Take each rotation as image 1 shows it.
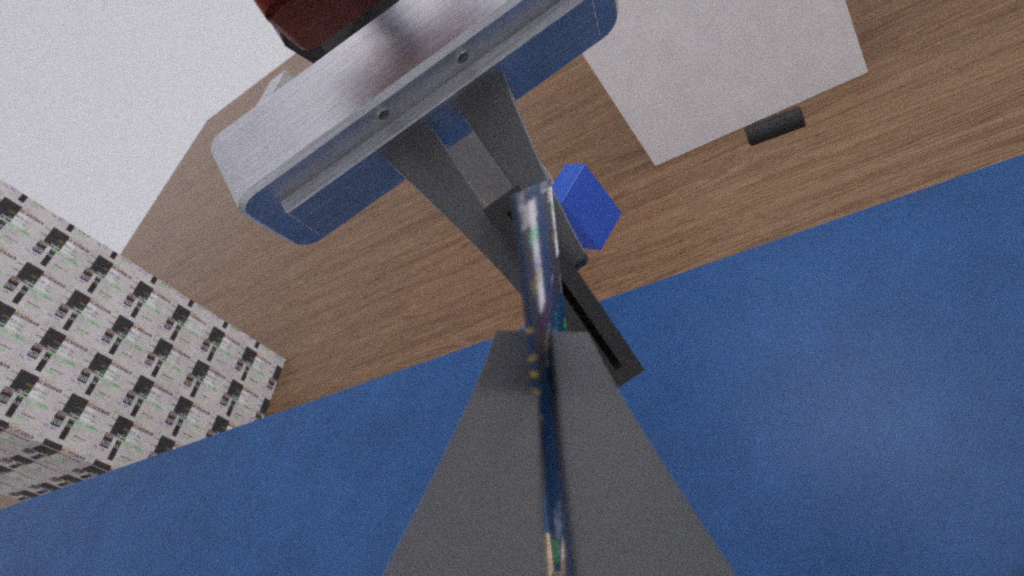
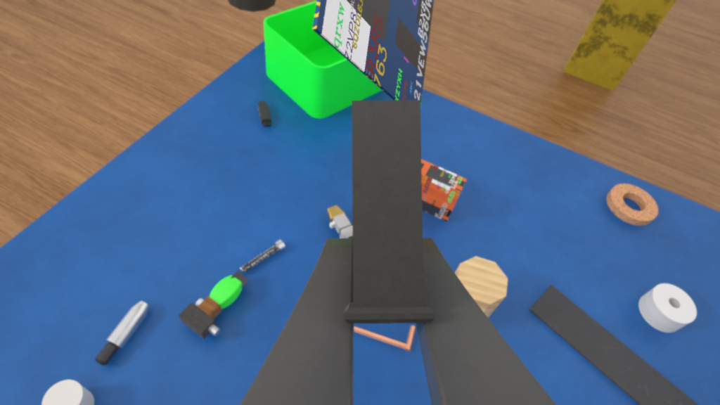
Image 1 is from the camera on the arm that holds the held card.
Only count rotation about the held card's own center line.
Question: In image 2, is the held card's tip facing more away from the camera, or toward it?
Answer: Toward
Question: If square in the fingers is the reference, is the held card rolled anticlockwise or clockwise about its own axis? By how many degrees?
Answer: Anticlockwise, 8 deg
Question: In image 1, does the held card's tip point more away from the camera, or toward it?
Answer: Away
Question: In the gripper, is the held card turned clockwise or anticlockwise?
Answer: Anticlockwise
